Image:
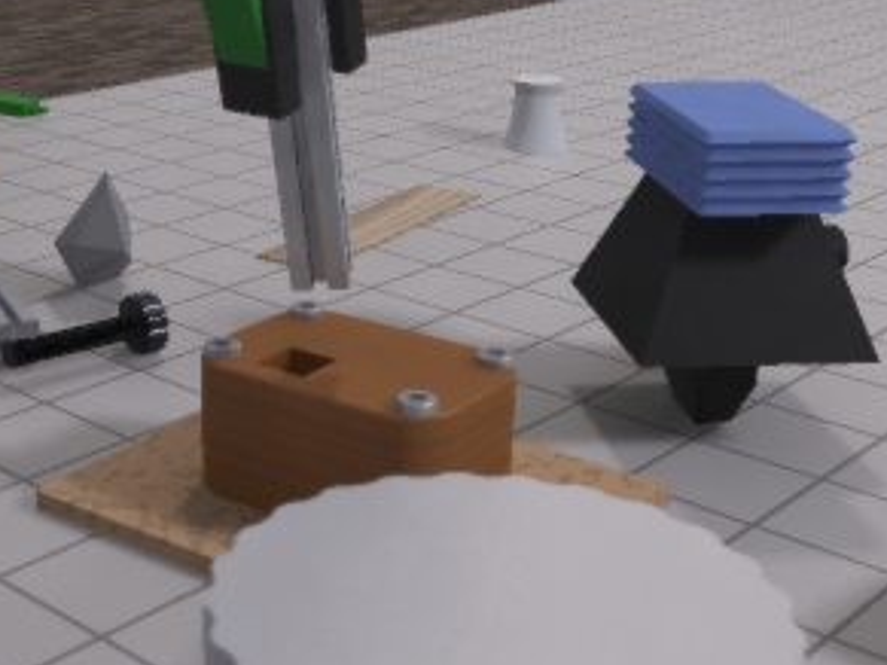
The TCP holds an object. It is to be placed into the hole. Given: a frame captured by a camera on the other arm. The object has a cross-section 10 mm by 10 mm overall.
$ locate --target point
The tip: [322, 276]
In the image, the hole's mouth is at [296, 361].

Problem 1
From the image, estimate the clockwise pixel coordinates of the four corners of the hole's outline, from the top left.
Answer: [255, 363], [290, 346], [337, 359], [303, 377]
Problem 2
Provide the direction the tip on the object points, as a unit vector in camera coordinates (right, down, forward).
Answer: [0.14, 0.86, 0.49]
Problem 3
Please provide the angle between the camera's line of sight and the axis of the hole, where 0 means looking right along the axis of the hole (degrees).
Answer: 69°
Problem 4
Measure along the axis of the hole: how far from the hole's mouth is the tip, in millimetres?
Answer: 16 mm
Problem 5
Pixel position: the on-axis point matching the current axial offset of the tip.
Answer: [297, 276]
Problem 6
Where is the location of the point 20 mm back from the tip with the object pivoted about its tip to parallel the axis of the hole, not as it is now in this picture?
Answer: [324, 165]
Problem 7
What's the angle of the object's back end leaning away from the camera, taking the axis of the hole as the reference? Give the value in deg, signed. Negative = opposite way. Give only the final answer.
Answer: -11
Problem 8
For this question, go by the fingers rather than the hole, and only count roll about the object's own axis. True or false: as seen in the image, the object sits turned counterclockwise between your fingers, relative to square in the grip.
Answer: True
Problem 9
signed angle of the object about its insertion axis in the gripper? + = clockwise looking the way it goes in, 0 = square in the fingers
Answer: -29°
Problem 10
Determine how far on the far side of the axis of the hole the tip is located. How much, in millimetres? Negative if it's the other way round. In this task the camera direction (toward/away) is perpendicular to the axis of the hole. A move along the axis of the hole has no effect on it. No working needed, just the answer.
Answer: 0
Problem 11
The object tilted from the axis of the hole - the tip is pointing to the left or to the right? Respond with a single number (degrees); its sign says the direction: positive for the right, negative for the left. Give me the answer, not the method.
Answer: 7
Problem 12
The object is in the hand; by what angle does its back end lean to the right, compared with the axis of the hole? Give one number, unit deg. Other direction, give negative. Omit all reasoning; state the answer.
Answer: -7
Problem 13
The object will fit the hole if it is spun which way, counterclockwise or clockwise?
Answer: clockwise
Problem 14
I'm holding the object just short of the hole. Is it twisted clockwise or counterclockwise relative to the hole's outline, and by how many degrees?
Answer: Counterclockwise, 29 degrees.
